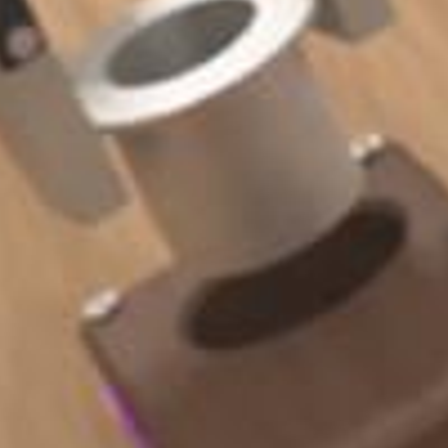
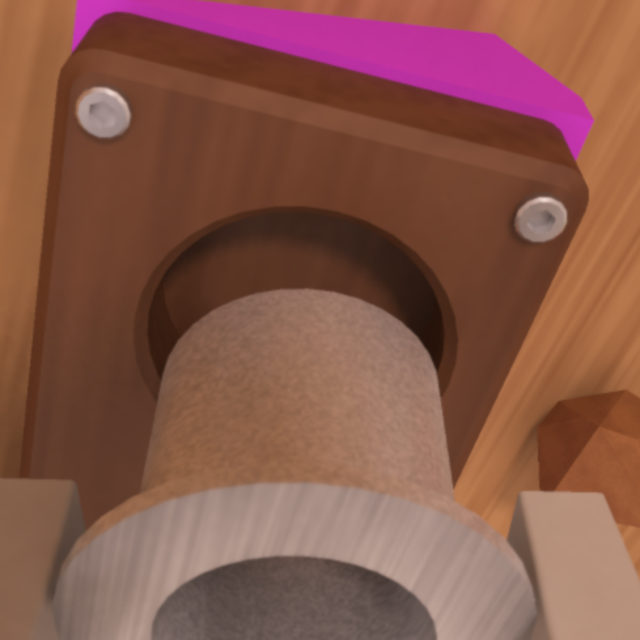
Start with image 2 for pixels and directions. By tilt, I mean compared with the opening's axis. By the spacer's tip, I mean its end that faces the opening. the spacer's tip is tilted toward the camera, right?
yes
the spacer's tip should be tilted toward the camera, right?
no
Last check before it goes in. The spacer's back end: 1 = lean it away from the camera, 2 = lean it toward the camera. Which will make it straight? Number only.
2
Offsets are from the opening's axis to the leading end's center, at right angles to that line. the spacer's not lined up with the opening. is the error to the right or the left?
to the right
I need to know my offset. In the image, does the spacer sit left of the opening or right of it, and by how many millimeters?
Right of it, 1.0 mm
